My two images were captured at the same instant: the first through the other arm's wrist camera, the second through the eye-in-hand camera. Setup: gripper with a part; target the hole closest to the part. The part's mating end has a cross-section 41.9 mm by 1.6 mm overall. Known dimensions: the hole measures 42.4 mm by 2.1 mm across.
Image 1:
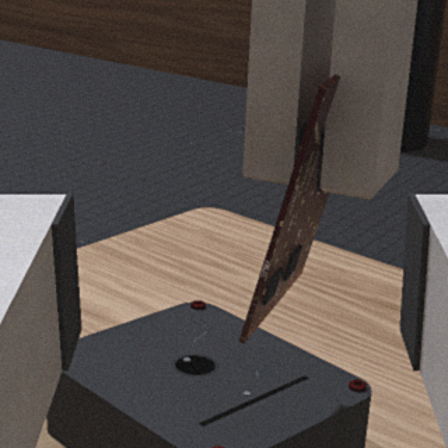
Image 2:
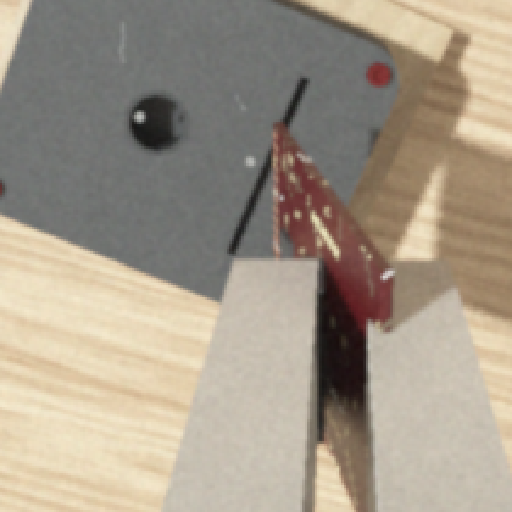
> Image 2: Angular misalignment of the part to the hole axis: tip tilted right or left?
left
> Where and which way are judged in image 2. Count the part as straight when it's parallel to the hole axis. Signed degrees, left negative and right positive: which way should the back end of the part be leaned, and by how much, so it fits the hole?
-13.9°
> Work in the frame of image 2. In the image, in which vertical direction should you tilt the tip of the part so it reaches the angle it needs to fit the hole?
Down
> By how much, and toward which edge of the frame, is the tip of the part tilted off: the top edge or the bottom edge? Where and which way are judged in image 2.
4.8° toward the top edge
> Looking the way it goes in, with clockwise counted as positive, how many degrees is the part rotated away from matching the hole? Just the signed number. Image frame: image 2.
-23.4
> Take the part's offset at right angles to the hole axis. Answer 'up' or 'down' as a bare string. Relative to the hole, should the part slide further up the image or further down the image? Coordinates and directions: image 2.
up
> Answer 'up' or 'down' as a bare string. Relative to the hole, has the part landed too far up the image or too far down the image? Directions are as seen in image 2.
down
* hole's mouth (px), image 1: (256, 399)
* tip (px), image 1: (272, 305)
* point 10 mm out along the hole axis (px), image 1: (258, 368)
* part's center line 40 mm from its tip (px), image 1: (315, 175)
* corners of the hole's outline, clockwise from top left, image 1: (197, 423), (304, 375), (309, 378), (203, 426)
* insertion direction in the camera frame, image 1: [-0.06, 0.93, 0.37]
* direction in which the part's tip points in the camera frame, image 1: [-0.25, 0.82, 0.51]
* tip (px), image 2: (278, 230)
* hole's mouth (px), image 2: (267, 168)
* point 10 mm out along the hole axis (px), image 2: (263, 178)
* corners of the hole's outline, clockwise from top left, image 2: (300, 76), (310, 79), (235, 256), (226, 252)
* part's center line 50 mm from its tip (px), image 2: (344, 352)
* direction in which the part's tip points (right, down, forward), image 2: [-0.24, -0.42, 0.87]
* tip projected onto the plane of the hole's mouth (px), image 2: (286, 189)
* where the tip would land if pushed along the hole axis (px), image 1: (263, 411)
